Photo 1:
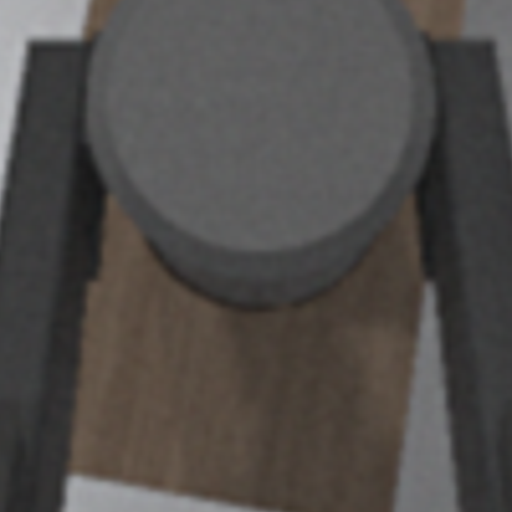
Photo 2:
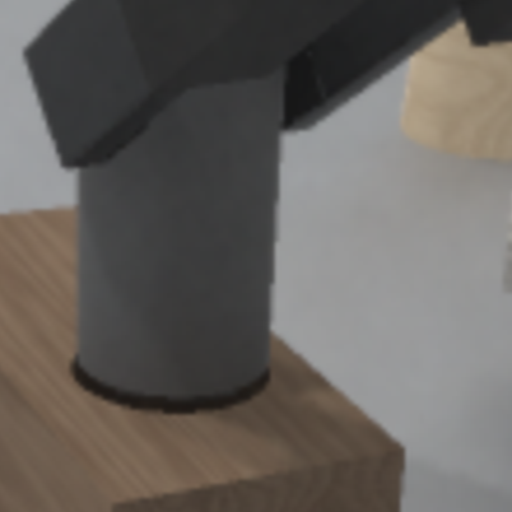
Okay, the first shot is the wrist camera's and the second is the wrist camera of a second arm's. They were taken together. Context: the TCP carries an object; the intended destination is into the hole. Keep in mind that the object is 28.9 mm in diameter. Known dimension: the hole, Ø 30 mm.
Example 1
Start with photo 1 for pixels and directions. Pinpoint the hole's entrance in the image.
(259, 177)
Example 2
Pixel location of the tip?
(262, 175)
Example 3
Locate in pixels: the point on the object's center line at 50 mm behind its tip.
(260, 114)
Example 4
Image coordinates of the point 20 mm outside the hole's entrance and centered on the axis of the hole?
(258, 157)
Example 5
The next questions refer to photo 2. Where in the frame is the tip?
(172, 366)
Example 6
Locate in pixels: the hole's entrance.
(171, 368)
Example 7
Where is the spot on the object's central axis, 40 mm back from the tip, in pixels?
(180, 108)
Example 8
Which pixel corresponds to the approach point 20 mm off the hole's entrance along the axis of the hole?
(175, 244)
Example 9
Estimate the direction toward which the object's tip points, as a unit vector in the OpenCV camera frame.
[-0.08, 0.87, 0.49]
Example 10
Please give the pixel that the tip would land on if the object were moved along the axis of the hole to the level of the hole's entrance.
(172, 367)
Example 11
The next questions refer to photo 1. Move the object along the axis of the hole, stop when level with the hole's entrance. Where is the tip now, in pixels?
(262, 175)
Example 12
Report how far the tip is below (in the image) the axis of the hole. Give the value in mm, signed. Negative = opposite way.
-0.1
